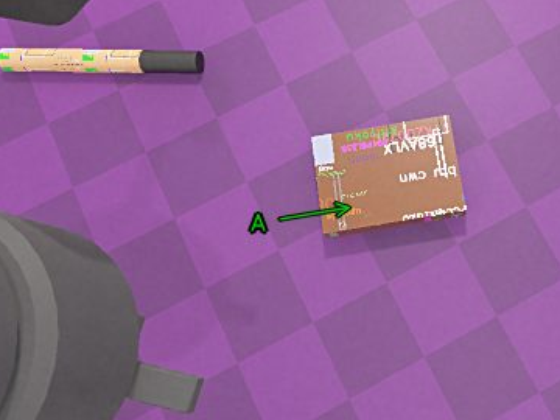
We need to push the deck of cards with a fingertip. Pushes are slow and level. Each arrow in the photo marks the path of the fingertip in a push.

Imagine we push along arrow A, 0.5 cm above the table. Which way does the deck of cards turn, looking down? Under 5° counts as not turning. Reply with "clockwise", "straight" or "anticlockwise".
anticlockwise
